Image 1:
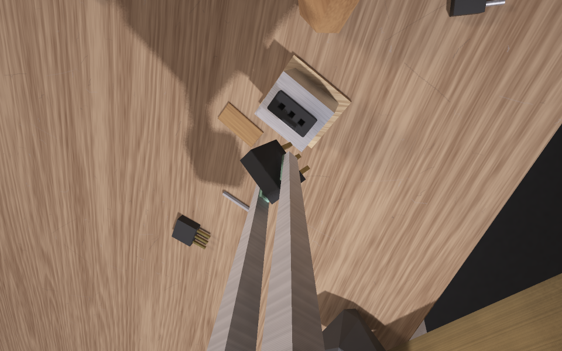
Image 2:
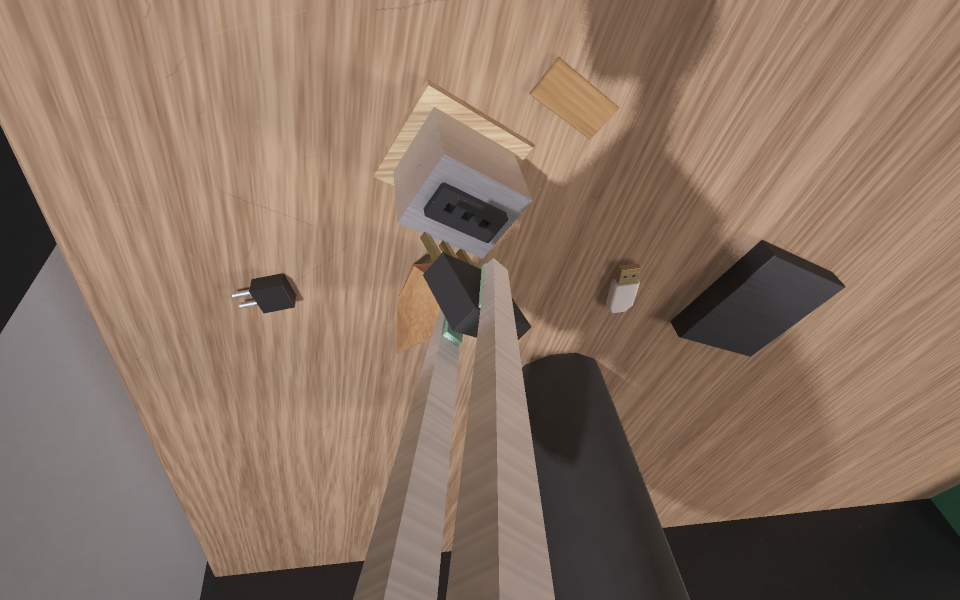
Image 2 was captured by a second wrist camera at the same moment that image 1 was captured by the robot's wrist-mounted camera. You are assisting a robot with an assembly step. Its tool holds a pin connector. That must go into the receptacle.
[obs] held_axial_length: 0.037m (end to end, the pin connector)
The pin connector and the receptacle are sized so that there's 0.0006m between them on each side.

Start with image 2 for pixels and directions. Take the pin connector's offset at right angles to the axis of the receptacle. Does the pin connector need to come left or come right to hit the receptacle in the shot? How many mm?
Right, 10 mm
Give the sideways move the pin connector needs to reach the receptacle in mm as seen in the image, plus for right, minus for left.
+10 mm
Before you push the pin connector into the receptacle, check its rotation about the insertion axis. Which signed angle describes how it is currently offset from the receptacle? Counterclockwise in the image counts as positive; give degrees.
-10°
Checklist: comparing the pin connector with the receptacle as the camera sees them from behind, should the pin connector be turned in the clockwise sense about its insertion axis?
No
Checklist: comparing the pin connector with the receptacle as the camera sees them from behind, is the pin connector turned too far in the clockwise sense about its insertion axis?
Yes
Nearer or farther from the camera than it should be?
nearer
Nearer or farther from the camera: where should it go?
farther
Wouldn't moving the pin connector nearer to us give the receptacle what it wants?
No
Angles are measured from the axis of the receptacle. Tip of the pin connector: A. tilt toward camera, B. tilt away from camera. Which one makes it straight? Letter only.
B
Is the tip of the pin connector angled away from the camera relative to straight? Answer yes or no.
no
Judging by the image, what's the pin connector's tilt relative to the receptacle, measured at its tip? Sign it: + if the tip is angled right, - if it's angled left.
-15°
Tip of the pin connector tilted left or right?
Left
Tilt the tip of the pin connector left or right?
Right
